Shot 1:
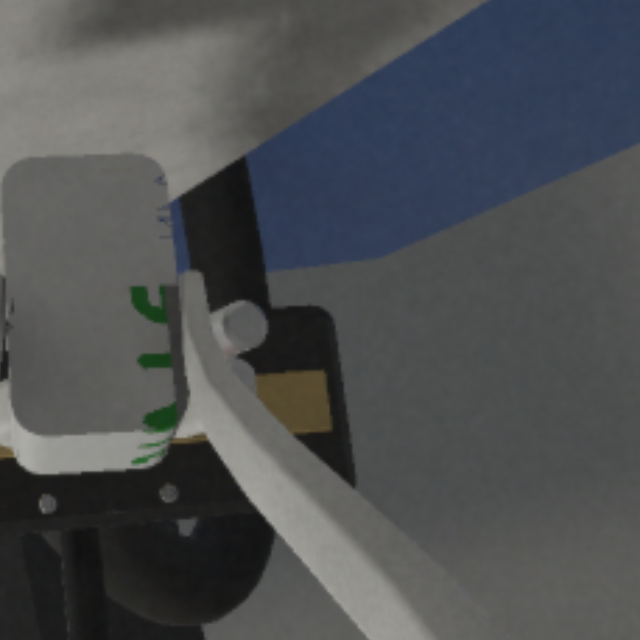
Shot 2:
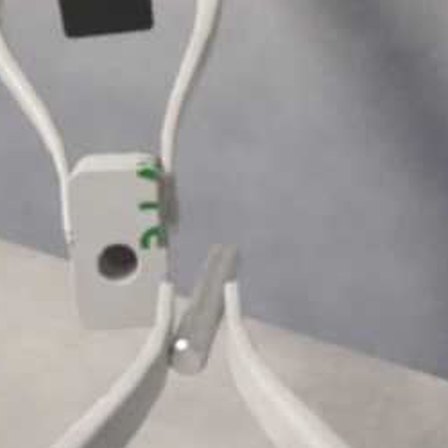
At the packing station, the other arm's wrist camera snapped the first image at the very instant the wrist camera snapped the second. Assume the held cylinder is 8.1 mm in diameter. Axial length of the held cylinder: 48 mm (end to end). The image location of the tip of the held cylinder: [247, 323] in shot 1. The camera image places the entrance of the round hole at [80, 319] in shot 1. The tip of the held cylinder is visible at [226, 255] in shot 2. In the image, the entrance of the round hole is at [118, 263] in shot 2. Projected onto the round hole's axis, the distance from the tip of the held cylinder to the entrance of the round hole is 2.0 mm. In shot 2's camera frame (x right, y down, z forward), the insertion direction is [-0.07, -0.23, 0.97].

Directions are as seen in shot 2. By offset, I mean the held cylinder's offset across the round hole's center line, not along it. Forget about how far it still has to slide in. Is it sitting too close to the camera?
Yes
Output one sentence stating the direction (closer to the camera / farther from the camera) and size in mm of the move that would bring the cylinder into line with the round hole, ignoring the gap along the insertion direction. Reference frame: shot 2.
Move it 2 mm farther from the camera.
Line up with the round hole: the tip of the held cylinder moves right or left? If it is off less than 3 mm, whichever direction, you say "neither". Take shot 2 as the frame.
Left
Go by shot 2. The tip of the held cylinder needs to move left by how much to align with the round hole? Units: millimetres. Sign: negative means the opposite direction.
27
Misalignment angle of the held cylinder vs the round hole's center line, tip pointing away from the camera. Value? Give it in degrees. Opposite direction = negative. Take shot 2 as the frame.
-10
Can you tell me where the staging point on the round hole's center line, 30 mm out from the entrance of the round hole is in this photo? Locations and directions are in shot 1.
[73, 374]
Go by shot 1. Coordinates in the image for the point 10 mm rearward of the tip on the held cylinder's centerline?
[222, 334]
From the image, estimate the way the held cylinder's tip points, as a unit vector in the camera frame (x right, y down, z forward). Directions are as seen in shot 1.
[0.32, -0.27, -0.91]
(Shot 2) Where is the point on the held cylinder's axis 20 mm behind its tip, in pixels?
[211, 293]
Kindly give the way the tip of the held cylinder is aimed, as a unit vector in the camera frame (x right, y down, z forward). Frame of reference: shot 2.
[0.17, -0.39, 0.90]
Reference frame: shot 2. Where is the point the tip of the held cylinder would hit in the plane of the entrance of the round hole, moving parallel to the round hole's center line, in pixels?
[225, 253]
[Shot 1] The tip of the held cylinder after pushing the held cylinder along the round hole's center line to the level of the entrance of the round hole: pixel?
[249, 319]
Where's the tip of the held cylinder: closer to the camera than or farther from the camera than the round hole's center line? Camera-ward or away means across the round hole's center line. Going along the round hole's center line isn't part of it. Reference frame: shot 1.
Farther
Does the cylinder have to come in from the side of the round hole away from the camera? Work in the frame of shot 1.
Yes
